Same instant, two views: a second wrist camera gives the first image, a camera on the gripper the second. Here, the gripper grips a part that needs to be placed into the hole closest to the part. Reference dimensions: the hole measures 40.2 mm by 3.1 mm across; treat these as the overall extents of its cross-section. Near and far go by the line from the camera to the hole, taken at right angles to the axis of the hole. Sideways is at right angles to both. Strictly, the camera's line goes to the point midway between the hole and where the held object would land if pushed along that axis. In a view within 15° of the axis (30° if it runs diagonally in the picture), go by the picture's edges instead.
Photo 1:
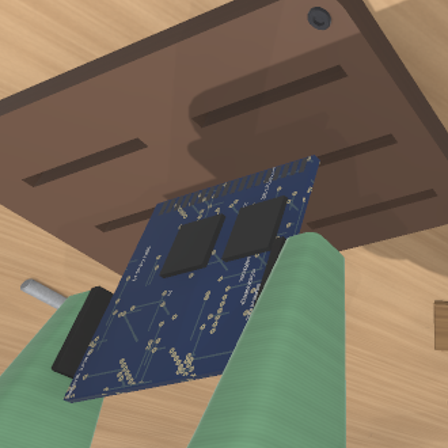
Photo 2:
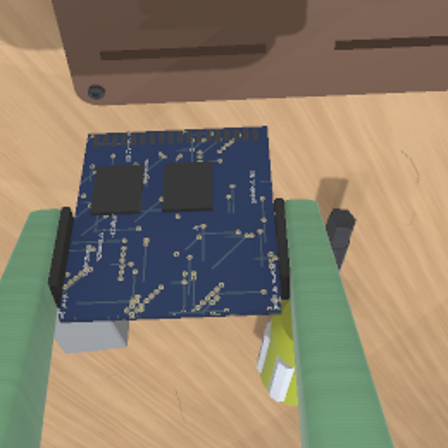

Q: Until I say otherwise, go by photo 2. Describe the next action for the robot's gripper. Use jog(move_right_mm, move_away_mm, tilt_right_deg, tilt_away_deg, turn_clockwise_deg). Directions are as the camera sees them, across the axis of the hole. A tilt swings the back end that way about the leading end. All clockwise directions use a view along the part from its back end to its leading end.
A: jog(0.4, -0.1, 0, 0, 0)
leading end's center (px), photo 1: (235, 182)
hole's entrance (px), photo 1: (266, 98)
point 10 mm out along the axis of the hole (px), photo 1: (254, 129)
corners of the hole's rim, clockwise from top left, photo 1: (191, 118), (339, 64), (348, 76), (201, 128)
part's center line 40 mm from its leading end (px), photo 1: (161, 370)
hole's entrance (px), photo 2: (183, 52)
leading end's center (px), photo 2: (177, 131)
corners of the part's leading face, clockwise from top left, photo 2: (88, 133), (267, 125), (267, 130), (89, 138)
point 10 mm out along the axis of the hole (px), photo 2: (181, 81)
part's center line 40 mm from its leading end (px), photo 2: (170, 304)
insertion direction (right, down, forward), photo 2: [-0.01, -0.66, 0.75]
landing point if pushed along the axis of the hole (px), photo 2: (181, 52)
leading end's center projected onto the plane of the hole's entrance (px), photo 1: (268, 97)
